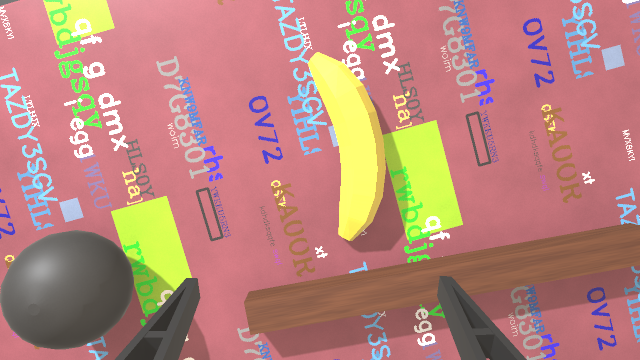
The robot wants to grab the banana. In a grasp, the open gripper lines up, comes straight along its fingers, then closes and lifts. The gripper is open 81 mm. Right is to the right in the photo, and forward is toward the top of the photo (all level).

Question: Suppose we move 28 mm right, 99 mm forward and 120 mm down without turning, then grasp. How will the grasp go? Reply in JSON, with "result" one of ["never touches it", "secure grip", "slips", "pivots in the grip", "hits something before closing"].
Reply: {"result": "never touches it"}
